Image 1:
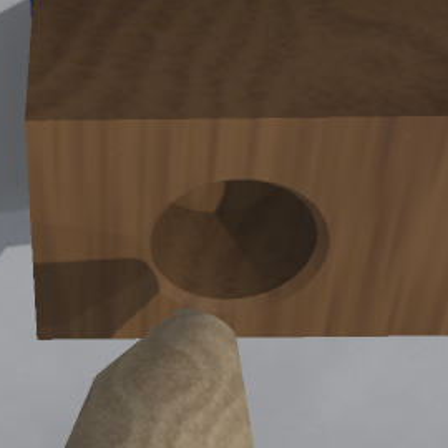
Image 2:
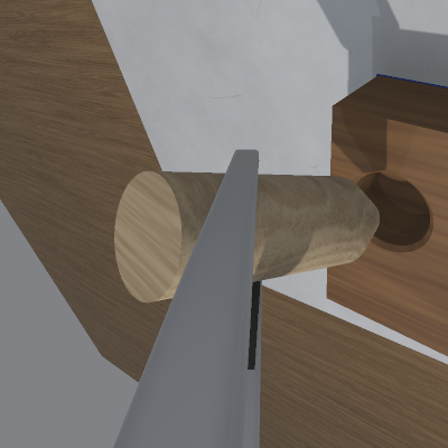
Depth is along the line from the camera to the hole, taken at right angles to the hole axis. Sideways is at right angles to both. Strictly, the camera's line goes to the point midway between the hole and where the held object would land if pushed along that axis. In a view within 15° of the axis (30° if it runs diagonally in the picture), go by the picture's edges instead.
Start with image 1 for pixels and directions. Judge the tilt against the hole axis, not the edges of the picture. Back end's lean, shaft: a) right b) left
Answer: b
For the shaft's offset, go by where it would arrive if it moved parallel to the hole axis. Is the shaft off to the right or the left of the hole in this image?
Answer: The left
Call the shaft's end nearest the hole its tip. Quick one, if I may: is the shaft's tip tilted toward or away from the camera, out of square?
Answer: Toward
